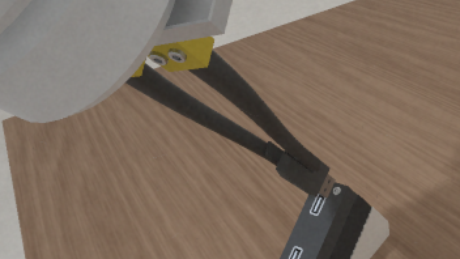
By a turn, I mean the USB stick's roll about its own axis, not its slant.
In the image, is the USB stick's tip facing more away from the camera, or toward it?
Away

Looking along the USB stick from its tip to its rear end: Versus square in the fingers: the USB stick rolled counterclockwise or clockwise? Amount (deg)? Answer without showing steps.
Counterclockwise, 17.1 deg

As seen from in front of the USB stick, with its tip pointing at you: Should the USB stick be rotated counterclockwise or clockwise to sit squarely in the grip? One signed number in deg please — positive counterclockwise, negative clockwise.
-17.1
